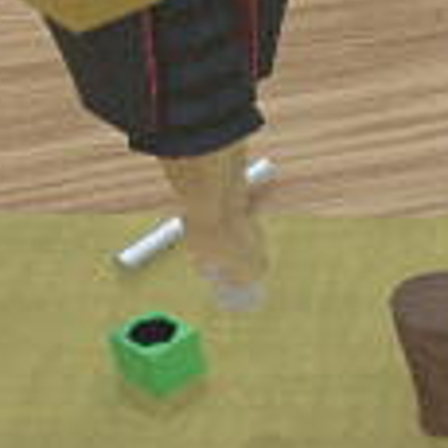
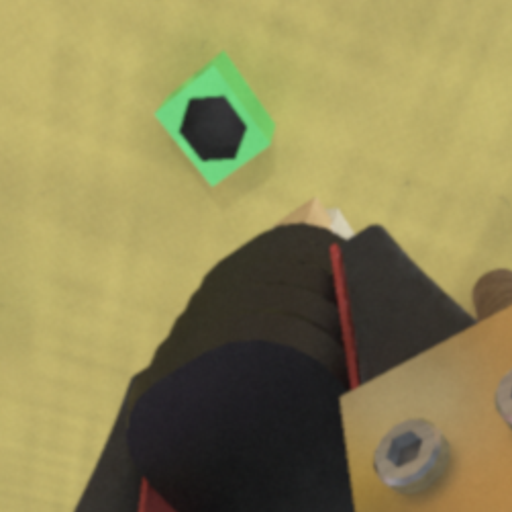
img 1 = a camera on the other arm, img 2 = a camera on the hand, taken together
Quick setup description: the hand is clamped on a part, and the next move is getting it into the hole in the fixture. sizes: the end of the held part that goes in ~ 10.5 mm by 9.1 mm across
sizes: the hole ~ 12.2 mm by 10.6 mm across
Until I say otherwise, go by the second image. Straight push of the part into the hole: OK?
No. Tilt the part's back end 6 deg right and 5 deg to the far side, pivoting on its leading end. Shift the part 22.9 mm left and 7.2 mm to the near side. Then slide it straight in.
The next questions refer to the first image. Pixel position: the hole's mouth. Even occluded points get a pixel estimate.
(152, 331)
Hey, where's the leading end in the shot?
(240, 303)
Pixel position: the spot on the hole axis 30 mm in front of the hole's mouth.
(123, 211)
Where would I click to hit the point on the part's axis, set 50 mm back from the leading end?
(178, 62)
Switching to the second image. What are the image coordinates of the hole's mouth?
(212, 129)
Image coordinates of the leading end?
(324, 234)
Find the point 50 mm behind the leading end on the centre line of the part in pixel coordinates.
(282, 377)
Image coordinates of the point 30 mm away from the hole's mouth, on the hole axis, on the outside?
(179, 196)
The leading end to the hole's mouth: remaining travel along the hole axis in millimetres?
12.1 mm
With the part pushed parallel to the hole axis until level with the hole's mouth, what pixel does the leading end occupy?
(326, 206)
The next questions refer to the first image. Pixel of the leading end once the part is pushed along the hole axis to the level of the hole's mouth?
(249, 349)
